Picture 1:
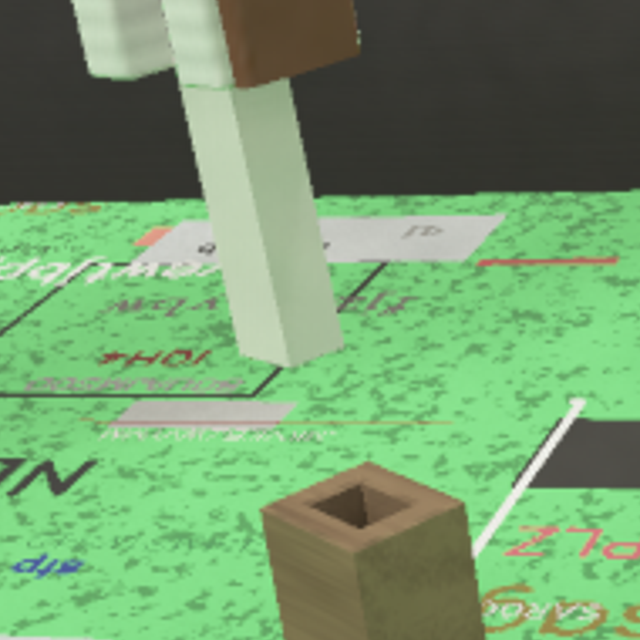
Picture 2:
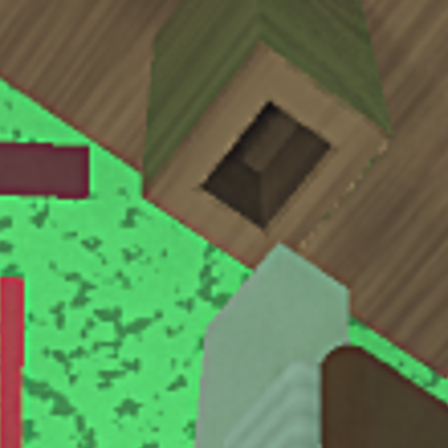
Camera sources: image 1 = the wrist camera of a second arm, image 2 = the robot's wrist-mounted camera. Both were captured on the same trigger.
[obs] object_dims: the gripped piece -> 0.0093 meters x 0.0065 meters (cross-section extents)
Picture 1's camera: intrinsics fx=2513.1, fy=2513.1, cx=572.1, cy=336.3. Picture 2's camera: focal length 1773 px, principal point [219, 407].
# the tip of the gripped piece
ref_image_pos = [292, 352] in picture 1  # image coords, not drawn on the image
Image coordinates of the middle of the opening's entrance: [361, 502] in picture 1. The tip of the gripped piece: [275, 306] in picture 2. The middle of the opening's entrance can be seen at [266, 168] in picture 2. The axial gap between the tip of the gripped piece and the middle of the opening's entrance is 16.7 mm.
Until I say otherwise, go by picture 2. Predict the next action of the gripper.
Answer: Tilt the gripped piece's rear end 3° to the right and 3° toward the viewer, pivoting on its leading end. Move the gripped piece 4.4 mm toward the viewer. Then guide it straight in.
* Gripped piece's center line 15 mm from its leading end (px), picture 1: [261, 208]
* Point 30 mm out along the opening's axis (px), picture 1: [313, 223]
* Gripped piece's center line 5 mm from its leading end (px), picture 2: [274, 340]
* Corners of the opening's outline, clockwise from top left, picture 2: [268, 102], [333, 147], [263, 232], [199, 189]
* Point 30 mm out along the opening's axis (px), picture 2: [277, 337]
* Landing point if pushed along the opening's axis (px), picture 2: [269, 217]
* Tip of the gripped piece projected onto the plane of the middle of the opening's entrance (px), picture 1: [319, 504]
